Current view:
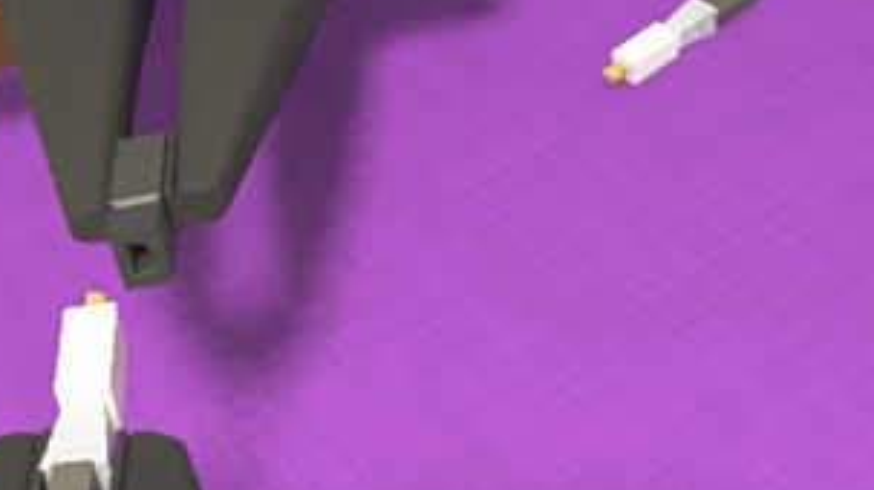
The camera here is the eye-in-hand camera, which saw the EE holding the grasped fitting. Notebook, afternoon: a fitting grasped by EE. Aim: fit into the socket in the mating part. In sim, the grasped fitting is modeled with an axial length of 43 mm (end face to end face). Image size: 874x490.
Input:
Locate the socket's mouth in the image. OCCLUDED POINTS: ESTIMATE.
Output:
[141, 258]

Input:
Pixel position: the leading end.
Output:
[99, 304]

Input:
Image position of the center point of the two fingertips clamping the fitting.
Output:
[87, 449]

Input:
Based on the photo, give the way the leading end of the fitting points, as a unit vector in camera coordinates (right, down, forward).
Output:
[-0.05, -0.67, 0.74]

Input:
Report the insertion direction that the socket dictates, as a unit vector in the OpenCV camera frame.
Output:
[-0.04, -0.63, 0.78]

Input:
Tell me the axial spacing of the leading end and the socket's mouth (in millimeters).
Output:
5.4

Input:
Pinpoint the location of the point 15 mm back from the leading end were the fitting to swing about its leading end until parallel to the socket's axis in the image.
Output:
[88, 385]

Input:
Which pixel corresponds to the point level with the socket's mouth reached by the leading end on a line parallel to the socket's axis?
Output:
[102, 277]

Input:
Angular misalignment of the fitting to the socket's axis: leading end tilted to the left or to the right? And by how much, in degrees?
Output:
1 degree left

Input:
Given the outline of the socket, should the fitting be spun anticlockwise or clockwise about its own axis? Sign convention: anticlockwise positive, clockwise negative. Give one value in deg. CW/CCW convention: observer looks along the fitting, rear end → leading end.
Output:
+4

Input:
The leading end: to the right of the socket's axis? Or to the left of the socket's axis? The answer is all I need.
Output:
Left

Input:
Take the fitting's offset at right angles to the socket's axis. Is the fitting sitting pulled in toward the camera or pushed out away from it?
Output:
Pushed out away from the camera, 3.5 mm.

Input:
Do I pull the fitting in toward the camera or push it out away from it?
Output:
Pull it in toward the camera, 3.5 mm.
